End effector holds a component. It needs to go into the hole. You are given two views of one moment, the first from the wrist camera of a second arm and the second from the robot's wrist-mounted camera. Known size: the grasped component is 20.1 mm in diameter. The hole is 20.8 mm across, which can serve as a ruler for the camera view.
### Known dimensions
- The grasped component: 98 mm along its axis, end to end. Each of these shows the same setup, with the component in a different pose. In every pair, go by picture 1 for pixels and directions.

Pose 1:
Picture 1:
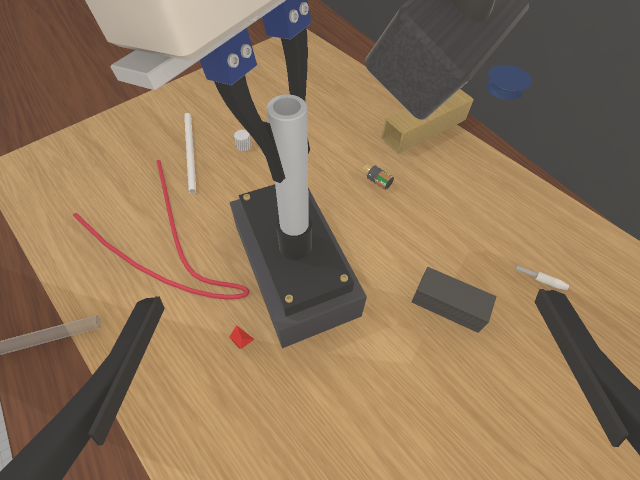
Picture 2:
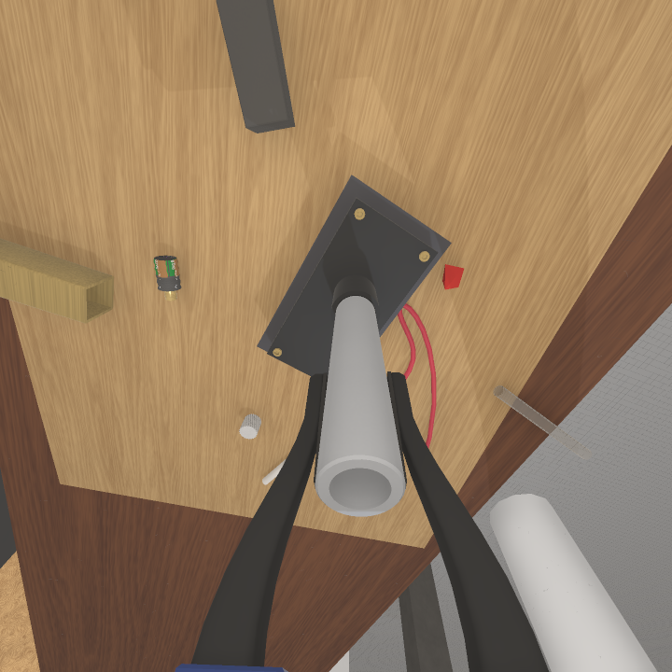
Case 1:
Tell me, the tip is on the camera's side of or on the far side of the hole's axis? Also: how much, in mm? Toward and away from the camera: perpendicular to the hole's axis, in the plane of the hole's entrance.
0.0 mm
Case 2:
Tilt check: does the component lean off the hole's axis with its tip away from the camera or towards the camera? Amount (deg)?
0 degrees
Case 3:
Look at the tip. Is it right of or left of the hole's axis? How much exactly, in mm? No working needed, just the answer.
0.0 mm
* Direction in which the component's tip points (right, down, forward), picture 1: [-0.02, 0.56, 0.83]
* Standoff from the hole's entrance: 0.5 mm

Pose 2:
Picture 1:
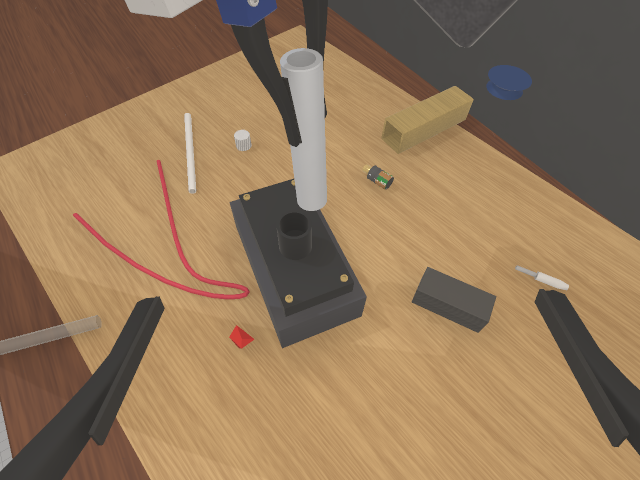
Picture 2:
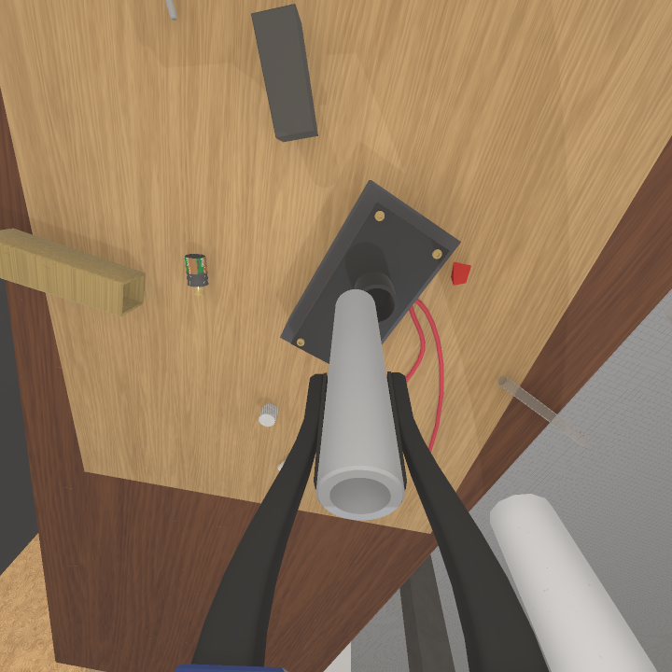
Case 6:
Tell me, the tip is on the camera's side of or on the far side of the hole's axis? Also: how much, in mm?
5.6 mm to the far side
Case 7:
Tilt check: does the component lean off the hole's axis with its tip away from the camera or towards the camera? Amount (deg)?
2 degrees towards
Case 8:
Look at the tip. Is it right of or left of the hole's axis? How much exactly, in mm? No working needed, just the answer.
12.7 mm right
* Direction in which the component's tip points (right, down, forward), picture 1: [0.04, 0.58, 0.81]
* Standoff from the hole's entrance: 20.0 mm
